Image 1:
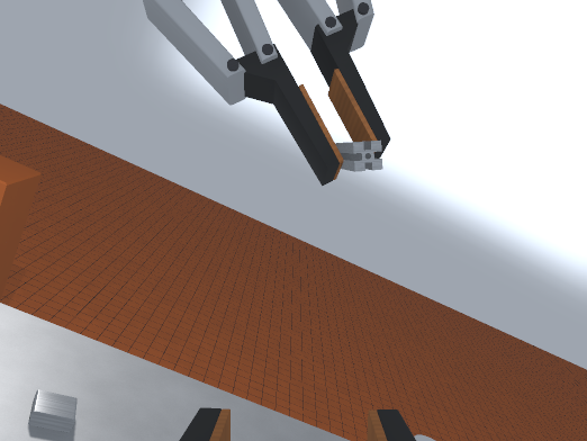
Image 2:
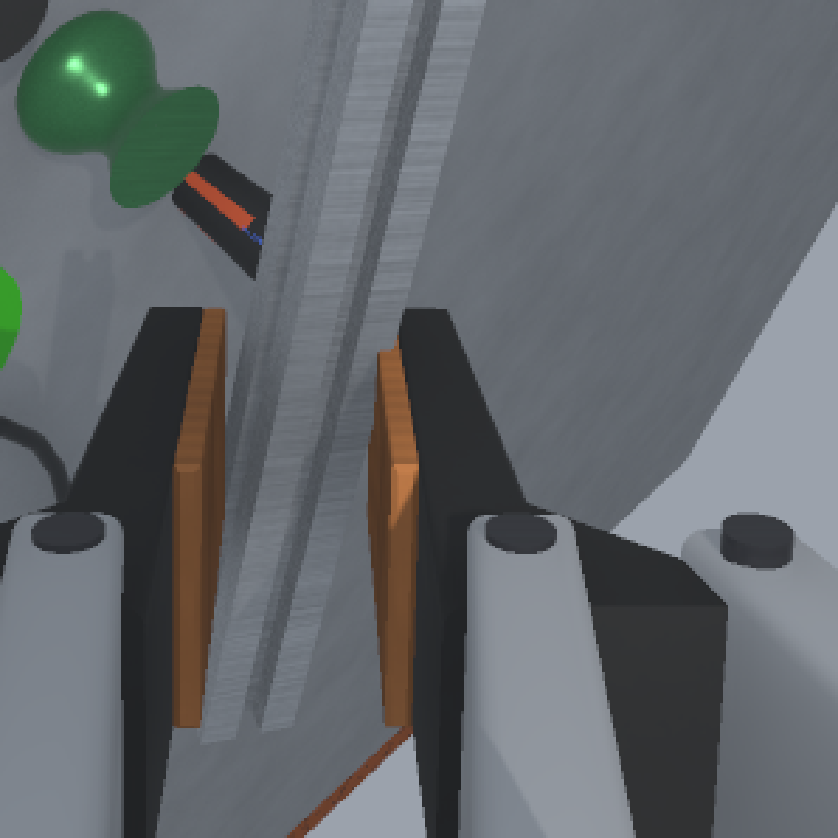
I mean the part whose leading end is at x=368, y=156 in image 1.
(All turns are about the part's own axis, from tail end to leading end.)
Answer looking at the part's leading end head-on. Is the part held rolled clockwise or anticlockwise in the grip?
clockwise
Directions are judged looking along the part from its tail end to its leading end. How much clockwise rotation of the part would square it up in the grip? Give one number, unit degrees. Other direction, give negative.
19.3
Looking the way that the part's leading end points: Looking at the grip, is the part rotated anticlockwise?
yes
